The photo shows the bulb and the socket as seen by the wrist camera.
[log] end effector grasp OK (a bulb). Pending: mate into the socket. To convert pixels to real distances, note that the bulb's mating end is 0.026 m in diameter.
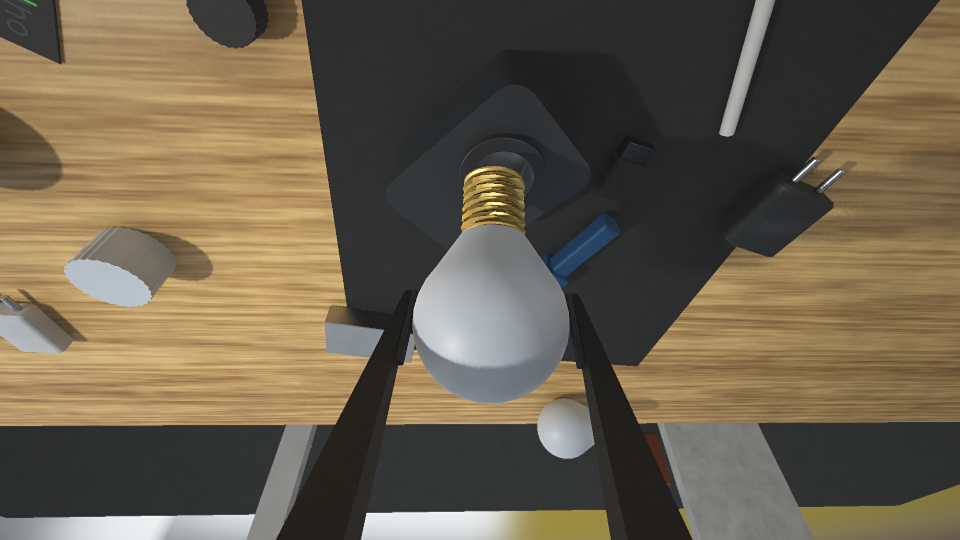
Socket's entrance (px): (503, 179)
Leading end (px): (494, 182)
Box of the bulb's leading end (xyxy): [466, 165, 522, 196]
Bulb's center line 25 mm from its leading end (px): (492, 236)
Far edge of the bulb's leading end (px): (495, 196)
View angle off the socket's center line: 33.3°
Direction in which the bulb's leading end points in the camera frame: [0.02, -0.94, 0.34]
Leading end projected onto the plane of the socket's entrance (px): (493, 173)
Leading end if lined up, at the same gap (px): (503, 188)
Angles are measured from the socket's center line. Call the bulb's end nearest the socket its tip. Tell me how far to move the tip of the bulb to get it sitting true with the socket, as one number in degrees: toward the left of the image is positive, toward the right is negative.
3.4°
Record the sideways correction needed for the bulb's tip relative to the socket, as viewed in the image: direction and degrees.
Left, 3.4°
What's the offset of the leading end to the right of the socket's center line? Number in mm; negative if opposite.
-3.9
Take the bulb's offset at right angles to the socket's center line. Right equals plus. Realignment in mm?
3.9 mm
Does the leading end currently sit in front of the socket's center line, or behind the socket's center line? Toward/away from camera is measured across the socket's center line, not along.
In front
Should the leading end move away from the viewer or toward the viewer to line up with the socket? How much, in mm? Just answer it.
3.2 mm away
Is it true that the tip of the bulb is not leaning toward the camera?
No
